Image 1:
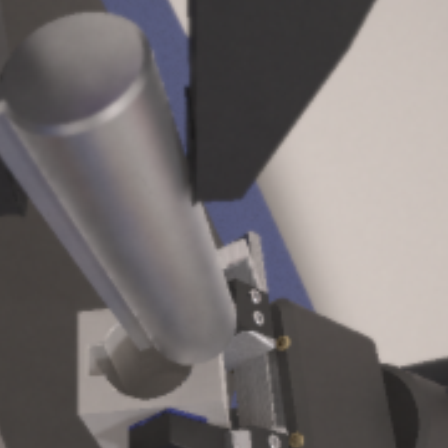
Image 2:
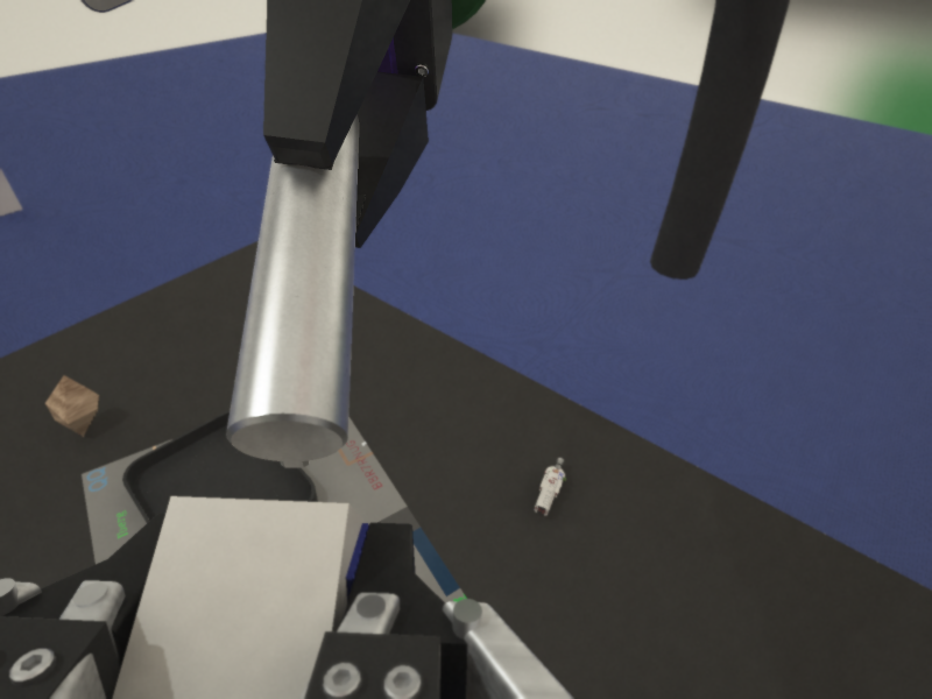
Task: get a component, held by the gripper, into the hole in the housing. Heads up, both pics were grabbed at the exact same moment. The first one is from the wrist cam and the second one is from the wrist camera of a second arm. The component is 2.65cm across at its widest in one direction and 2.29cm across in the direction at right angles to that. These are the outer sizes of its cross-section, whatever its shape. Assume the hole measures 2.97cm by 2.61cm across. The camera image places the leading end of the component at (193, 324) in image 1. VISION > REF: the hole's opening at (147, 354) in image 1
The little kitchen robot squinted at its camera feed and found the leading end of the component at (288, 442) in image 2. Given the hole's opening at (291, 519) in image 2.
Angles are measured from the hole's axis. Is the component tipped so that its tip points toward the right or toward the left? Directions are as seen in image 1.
Its tip points toward the right.
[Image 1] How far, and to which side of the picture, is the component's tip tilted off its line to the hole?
5° to the right
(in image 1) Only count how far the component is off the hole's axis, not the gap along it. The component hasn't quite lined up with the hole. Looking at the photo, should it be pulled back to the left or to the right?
It should be pulled back to the left.
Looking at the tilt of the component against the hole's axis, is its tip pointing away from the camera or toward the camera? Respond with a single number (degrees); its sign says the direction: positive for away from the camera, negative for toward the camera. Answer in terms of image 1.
+6
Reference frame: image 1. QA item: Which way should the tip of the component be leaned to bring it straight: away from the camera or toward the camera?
The tip should be leaned 6° toward the camera.
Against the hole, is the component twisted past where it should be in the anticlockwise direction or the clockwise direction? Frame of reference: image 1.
anticlockwise
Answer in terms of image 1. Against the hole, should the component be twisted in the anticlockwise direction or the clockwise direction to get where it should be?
clockwise
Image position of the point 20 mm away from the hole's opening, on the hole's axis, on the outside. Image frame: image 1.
(134, 319)
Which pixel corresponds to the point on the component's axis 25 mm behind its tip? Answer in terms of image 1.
(174, 285)
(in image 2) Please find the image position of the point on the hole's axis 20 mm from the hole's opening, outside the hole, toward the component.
(307, 427)
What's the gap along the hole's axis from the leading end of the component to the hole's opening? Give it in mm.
12.1 mm
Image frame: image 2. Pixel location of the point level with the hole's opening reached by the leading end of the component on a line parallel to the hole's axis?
(275, 506)
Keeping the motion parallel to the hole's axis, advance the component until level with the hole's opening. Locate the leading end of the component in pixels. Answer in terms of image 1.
(198, 344)
